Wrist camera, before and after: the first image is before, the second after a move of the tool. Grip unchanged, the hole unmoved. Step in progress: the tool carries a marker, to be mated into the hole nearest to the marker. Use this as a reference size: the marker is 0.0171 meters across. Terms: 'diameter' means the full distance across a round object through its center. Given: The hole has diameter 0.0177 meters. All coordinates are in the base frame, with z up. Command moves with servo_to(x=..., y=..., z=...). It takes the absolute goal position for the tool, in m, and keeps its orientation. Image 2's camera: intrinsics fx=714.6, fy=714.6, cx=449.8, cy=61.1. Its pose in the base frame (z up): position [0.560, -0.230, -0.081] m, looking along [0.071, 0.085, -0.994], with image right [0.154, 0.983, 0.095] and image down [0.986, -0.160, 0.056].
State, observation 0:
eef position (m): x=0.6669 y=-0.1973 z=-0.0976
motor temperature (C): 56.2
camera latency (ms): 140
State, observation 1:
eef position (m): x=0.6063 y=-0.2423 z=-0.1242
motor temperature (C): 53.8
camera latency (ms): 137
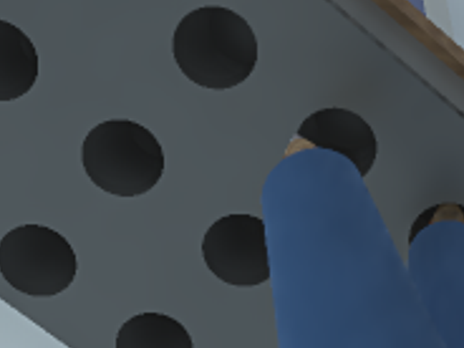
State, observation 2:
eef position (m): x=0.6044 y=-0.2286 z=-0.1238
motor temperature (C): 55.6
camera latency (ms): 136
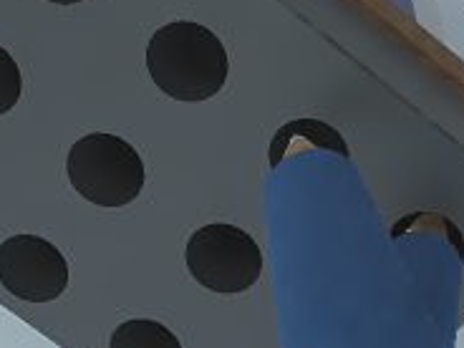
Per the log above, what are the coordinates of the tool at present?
x=0.6044 y=-0.2286 z=-0.1238

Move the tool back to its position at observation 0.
servo_to(x=0.6669, y=-0.1973, z=-0.0976)
